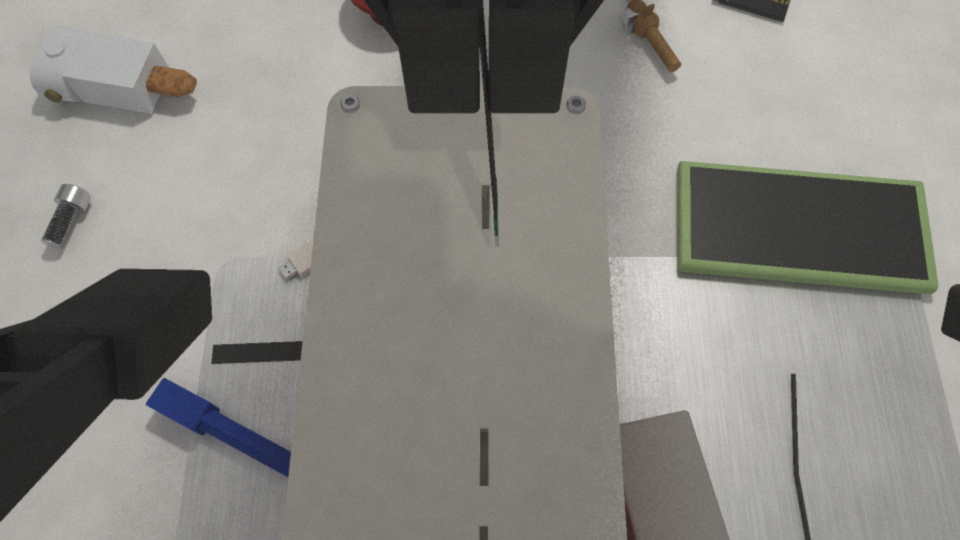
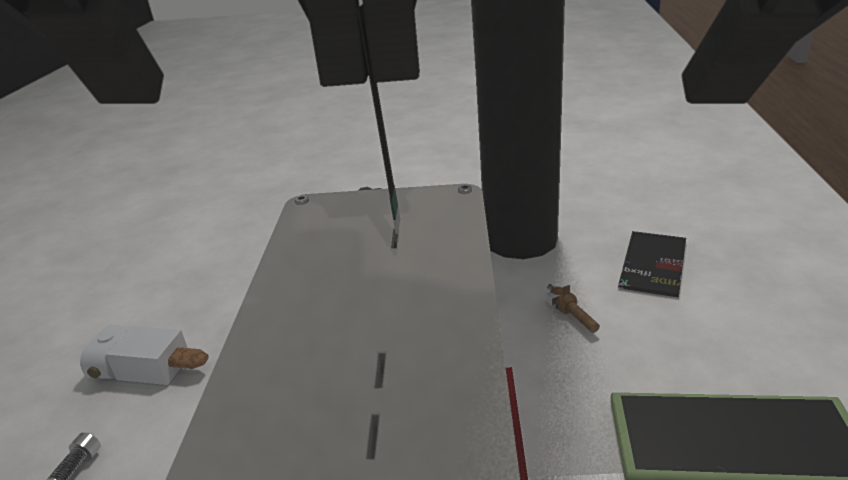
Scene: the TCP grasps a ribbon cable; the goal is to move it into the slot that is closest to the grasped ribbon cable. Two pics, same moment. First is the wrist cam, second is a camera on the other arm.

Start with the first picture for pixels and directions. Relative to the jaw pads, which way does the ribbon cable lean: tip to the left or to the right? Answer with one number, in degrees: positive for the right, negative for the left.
3
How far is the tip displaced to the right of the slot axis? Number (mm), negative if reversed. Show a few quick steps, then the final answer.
Tip at (497, 225), slot at (485, 206)
Gap along the axis ≈ 9.0 mm
Pushed straight in, it lands at (496, 243)
Its miss has a component of 11.6 px to the right
Scale that way ≈ 4.55 px/mm
Offset = 11.6 / 4.55 = 2.5 mm
Answer: 2.5
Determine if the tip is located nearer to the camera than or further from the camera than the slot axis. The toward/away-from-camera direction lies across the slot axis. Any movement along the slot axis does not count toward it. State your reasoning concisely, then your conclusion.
The first picture: tip at (497, 225), slot at (485, 206)
The second picture: tip at (398, 226), slot at (394, 237)
Let g be the gap along the axis, d the offset away from the first picture's camera, and s the offset to the right in the first picture
s ≈ 2.5 mm
In the first picture it looks -3.9 mm out along the axis: 0.46 g + 0.89 d - 0.01 s = -3.9
In the second picture it looks 3.0 mm out along the axis: 0.86 g + 0.5 d - 0.07 s = 3.0
Solving: g = 8.9 mm, d = -9.0 mm
Answer: Nearer
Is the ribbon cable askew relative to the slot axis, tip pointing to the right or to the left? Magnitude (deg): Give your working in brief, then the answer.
Tip at (497, 225)
50 mm back along its center line: (483, 42)
If it were straight, that would be at (502, 70)
The difference has a component of 20.5 px to the left
At about 6.93 px/mm, that's 20.5 / 6.93 = 3.0 mm
Its tail end leans asin(3.0 / 50) = 3° that way, so its tip points to the right
Answer: Right, 3 deg
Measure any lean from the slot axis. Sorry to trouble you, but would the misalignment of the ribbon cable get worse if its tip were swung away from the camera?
No
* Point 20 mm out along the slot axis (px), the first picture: (485, 158)
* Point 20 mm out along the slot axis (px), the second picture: (386, 174)
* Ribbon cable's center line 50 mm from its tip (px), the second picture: (365, 32)
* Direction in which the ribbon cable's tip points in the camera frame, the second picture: [0.14, 0.89, 0.43]
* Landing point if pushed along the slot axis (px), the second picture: (401, 254)
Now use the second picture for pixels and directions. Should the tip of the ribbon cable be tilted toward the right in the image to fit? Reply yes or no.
no
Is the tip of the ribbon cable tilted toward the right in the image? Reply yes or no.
yes
